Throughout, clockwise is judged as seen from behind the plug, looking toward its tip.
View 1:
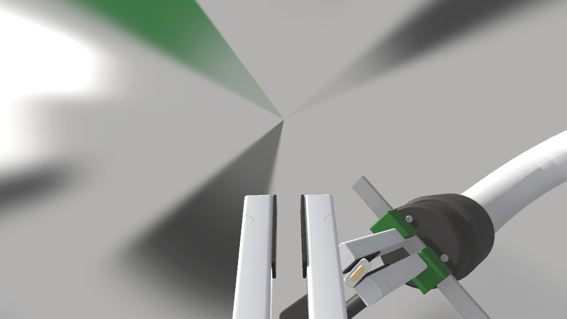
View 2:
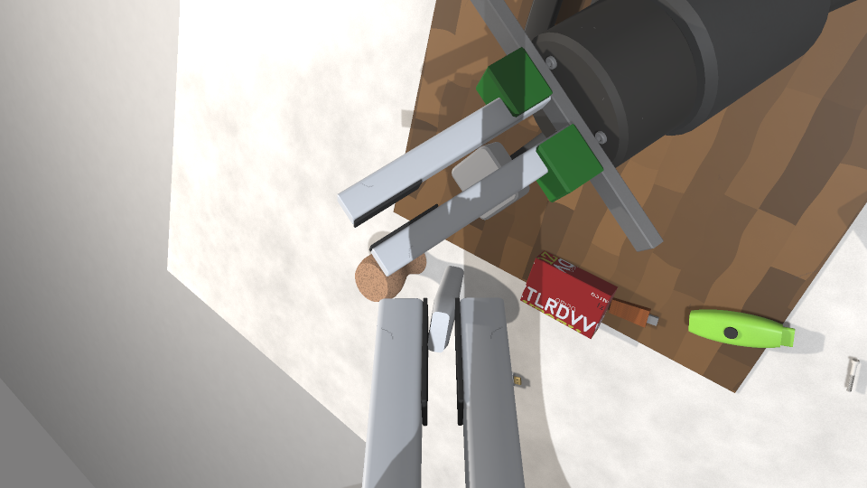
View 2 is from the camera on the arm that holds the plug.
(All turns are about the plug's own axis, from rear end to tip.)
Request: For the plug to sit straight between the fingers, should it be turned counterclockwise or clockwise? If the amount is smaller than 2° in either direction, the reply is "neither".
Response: Counterclockwise
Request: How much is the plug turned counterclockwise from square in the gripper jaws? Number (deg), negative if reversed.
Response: -9
